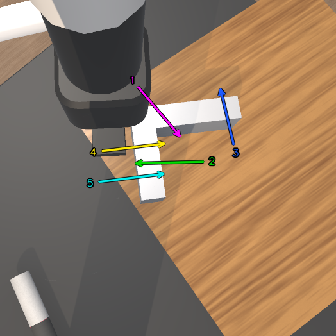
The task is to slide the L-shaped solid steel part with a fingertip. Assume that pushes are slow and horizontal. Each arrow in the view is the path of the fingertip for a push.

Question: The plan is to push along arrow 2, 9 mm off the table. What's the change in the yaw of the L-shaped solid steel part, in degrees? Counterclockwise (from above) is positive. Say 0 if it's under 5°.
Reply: -13
